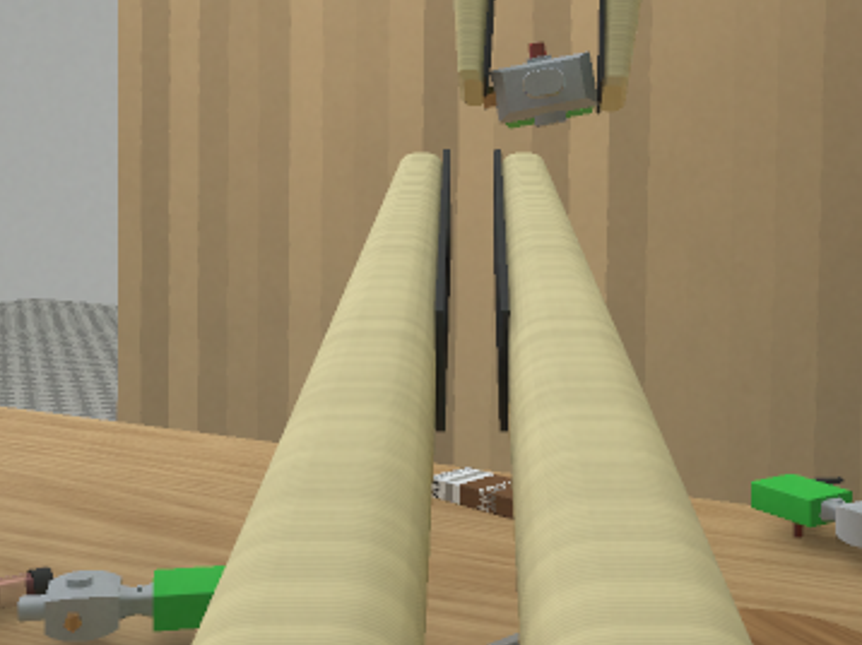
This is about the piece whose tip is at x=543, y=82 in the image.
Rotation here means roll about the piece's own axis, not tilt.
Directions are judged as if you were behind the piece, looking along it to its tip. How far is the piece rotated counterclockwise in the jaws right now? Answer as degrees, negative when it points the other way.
-13

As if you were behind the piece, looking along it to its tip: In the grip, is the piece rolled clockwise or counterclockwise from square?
Clockwise

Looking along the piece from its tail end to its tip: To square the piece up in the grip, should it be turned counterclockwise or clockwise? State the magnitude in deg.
Counterclockwise, 13°
